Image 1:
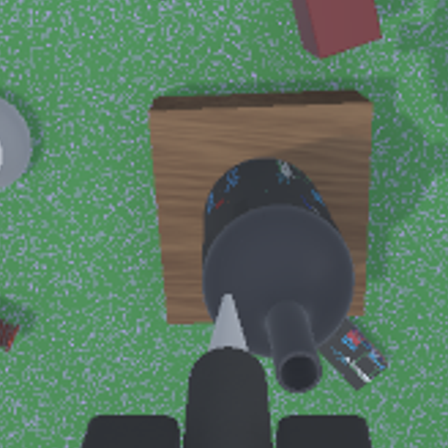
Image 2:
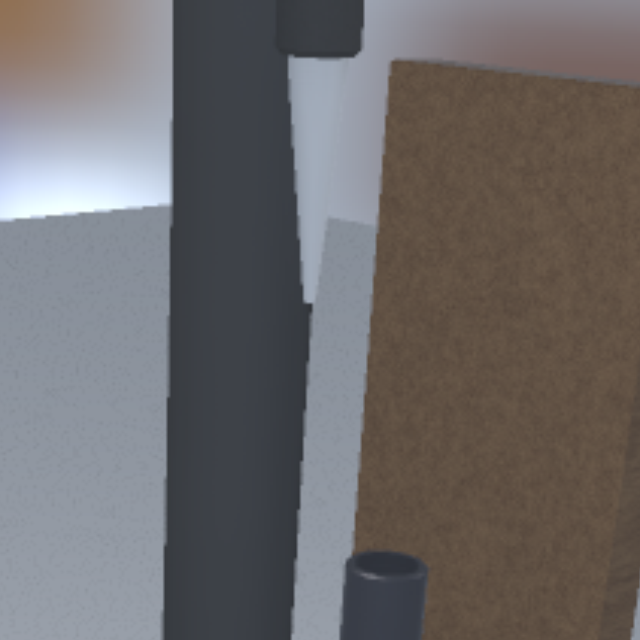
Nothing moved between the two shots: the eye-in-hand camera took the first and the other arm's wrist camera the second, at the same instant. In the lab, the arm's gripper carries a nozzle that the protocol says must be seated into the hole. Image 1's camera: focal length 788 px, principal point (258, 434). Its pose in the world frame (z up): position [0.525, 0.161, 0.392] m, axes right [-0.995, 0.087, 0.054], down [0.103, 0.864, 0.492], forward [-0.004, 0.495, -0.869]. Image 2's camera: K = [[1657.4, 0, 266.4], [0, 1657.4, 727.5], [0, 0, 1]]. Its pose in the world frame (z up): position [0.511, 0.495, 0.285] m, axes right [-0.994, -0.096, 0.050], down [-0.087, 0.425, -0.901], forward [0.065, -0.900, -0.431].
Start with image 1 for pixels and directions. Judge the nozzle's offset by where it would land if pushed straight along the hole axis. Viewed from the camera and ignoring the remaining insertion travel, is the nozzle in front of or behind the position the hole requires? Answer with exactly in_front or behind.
in_front

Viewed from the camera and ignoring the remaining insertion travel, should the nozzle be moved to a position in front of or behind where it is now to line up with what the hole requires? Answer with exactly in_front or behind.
behind

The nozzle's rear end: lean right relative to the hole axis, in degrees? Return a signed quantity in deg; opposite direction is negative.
-1

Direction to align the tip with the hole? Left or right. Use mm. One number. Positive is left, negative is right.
-14.0

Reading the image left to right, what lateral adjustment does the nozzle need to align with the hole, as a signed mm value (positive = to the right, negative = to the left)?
+14.0 mm

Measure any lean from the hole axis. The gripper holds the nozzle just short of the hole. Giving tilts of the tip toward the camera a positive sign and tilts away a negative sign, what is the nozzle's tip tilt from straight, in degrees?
+2°

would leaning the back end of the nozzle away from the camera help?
no
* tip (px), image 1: (227, 298)
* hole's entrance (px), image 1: (299, 372)
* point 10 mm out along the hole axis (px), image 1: (302, 389)
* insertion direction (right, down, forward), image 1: [-0.05, -0.49, 0.87]
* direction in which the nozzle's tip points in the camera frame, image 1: [-0.03, -0.52, 0.85]
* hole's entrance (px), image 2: (386, 563)
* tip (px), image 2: (309, 301)
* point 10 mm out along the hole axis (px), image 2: (392, 501)
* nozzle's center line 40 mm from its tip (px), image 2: (318, 39)
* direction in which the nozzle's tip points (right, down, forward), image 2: [-0.02, 0.89, 0.46]
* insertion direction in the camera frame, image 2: [-0.05, 0.90, 0.43]
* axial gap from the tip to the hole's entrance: 32.0 mm
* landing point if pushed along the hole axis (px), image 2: (298, 488)
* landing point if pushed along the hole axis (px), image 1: (225, 253)
